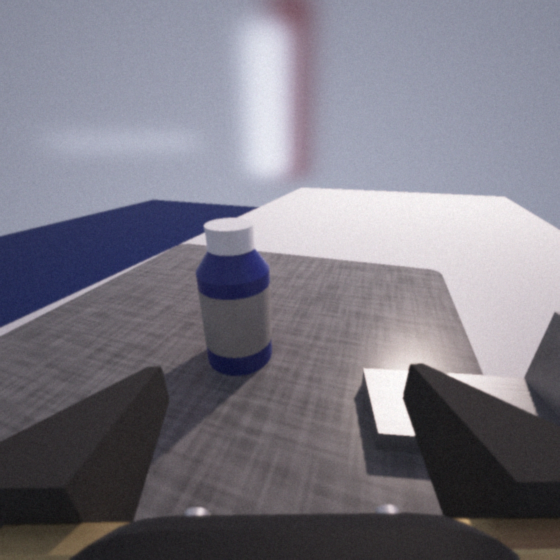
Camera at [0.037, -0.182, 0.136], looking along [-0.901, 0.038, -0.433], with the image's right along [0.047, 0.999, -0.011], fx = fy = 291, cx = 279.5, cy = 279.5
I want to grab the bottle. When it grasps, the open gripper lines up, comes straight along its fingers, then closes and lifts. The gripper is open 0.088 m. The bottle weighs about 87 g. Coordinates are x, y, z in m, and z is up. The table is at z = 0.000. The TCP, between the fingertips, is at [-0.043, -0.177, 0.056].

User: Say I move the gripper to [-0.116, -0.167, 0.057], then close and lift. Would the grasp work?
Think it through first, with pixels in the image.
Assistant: Open fingertips: [220, 289] and [368, 287]
Their height above the table: 0.057 m
Way in: a finger hits the bottle at [215, 287].
Answer: No.
